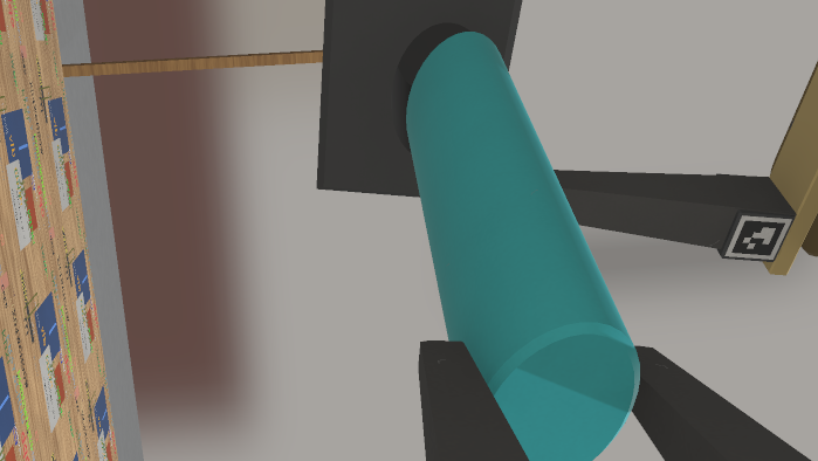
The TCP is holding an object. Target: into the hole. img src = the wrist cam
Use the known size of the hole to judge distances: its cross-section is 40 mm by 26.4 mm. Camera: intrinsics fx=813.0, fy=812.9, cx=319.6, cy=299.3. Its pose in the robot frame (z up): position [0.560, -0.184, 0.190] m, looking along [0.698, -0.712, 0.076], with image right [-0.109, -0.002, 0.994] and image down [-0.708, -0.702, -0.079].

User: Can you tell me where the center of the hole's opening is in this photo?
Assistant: (439, 95)
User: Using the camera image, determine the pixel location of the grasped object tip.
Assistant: (454, 100)
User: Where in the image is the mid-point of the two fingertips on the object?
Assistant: (532, 352)
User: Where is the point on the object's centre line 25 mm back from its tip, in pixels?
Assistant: (468, 147)
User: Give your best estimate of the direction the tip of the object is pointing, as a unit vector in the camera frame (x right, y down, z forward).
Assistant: [-0.01, -0.63, 0.77]
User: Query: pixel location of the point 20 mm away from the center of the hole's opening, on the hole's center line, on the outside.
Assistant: (442, 128)
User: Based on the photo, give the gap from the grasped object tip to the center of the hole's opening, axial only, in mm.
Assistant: 10
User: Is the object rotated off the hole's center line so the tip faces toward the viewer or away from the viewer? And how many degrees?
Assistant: 2° toward
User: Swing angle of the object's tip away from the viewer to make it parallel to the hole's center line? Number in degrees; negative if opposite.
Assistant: 2
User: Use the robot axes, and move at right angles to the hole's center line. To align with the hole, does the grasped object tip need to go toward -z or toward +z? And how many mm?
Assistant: 3 mm -z
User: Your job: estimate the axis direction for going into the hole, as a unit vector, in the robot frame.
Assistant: [0.97, -0.13, 0.19]
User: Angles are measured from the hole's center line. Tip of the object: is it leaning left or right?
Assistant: Left.
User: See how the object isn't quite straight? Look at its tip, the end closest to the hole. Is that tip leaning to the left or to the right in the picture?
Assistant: Left
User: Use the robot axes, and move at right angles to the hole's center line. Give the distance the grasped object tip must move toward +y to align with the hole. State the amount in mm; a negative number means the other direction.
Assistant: -3
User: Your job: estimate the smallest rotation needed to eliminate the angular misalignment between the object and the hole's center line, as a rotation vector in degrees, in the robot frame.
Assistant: [0, -5, -1]
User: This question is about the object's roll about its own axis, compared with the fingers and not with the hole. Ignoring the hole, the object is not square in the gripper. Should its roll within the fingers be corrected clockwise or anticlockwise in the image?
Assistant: Anticlockwise
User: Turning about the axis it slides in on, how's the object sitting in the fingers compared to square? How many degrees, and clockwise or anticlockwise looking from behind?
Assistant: 6 degrees clockwise
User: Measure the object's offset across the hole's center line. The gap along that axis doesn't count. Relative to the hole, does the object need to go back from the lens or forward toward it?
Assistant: Back from the lens, 3 mm.
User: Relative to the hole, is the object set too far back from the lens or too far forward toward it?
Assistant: Too far forward toward the lens, 3 mm.
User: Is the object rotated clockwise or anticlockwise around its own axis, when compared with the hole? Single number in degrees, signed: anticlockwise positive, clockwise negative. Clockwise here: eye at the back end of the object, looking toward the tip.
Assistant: -6
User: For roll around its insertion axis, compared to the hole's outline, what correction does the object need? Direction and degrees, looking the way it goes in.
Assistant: Counterclockwise 6°
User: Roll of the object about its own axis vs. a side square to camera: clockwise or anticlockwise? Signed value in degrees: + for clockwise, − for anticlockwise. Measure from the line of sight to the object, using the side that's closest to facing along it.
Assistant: 30
